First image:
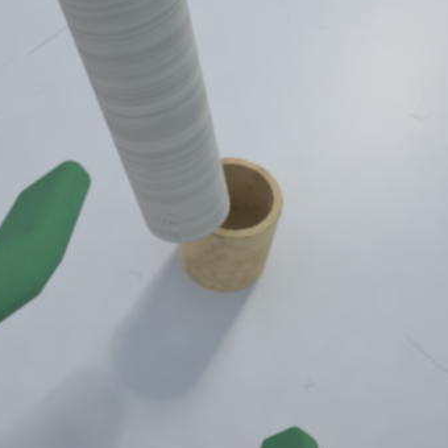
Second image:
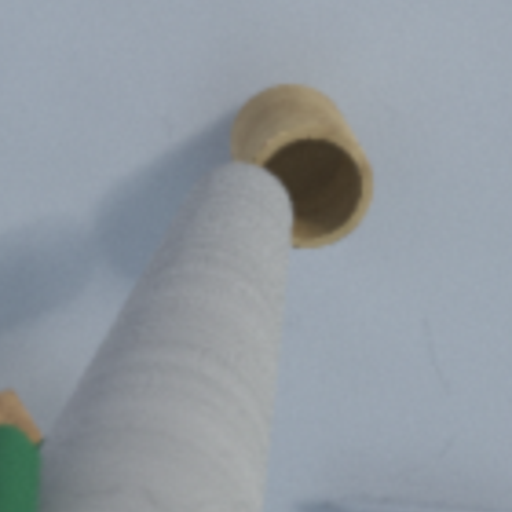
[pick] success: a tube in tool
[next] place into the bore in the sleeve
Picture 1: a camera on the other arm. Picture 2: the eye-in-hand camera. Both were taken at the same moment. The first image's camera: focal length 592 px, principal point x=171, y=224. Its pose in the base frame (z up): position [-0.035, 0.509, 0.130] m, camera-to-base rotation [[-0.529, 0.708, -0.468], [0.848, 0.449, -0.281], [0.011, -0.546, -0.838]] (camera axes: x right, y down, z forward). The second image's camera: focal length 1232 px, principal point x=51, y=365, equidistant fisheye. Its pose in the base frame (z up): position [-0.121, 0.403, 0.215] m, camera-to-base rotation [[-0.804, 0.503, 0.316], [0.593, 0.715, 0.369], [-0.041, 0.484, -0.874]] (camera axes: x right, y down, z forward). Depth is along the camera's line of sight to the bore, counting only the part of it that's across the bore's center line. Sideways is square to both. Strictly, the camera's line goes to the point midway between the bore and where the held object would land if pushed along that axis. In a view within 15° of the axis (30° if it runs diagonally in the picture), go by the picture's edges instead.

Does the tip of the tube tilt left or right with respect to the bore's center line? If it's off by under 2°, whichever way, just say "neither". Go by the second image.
Right
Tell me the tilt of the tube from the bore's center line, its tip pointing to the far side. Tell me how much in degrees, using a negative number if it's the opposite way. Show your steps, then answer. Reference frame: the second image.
Tip at x=237, y=216
50 mm back along its center line: x=213, y=293
If it were straight, that would be at x=275, y=366
The difference has a component of 82.9 px to the near side
At about 7.14 px/mm, that's 82.9 / 7.14 = 11.6 mm
Its tail end leans asin(11.6 / 50) = 13° that way, so its tip points to the far side
Answer: +13
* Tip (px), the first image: x=186, y=208
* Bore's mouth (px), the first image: x=232, y=195
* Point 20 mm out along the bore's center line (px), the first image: x=243, y=133
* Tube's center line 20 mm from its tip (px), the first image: x=164, y=136
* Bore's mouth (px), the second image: x=309, y=189
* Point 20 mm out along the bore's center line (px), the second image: x=329, y=236
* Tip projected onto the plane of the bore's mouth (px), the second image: x=234, y=203
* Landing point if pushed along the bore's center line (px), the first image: x=185, y=223
